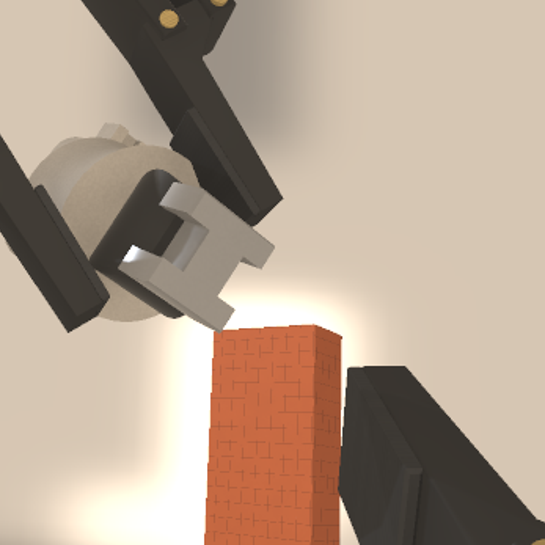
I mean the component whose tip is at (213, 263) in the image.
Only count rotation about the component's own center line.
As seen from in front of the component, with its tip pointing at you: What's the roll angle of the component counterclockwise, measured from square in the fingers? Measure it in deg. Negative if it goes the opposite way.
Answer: 30

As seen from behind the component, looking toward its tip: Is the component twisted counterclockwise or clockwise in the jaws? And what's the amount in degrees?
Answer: 30° clockwise

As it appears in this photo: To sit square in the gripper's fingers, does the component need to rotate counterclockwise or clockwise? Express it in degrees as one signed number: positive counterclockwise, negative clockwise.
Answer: -30

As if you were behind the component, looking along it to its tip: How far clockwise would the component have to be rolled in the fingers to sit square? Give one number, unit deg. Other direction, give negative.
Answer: -30
